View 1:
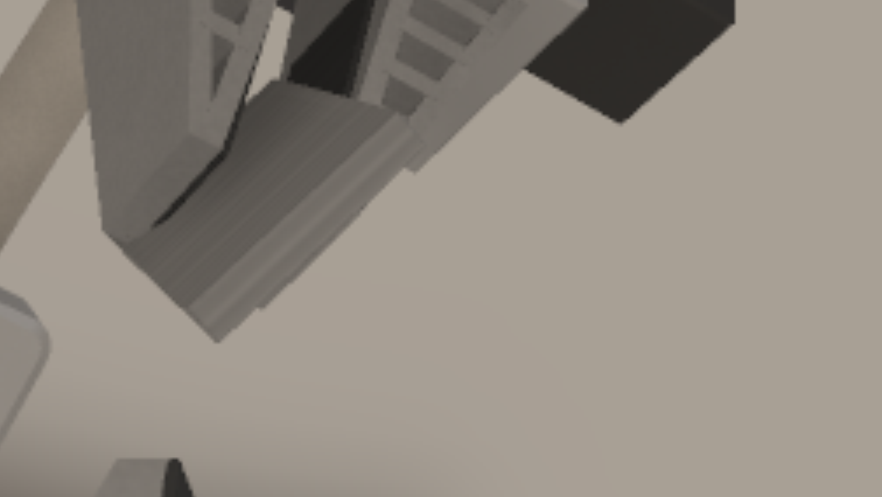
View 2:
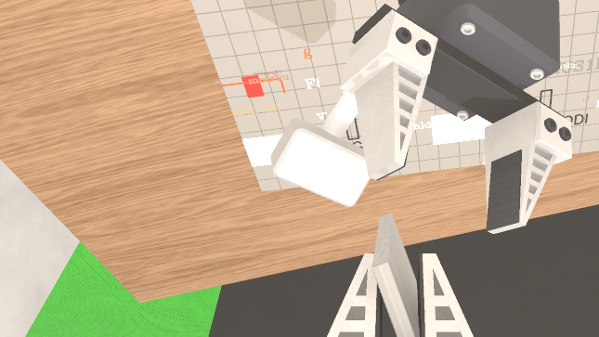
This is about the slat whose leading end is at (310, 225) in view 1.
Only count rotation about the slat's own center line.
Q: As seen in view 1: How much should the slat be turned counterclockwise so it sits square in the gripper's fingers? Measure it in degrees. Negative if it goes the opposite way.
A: 20

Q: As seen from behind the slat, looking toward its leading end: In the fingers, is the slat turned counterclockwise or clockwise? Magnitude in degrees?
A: Counterclockwise, 20°

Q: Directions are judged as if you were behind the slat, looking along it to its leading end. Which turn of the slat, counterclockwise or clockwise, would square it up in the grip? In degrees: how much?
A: Clockwise, 20°

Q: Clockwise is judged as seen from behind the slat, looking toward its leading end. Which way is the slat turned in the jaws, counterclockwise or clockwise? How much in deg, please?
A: Counterclockwise, 20°
